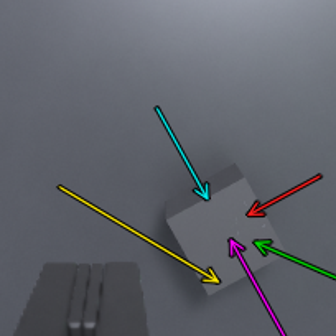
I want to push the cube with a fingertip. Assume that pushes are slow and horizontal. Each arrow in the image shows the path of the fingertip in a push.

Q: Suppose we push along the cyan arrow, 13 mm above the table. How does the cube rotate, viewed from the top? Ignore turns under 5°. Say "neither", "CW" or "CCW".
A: neither
